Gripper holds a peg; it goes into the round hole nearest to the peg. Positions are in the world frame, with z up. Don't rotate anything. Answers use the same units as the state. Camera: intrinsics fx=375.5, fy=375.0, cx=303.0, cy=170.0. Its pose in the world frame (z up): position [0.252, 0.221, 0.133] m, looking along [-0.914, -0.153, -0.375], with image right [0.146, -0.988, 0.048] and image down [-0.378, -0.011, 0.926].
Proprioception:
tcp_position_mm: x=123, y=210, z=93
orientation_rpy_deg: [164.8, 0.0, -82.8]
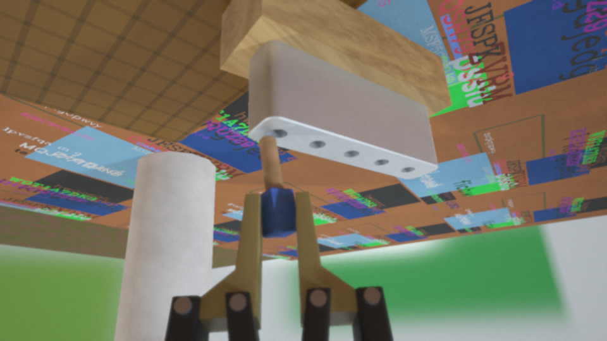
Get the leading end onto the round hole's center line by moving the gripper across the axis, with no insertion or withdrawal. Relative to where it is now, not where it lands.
x=1, y=-4, z=0
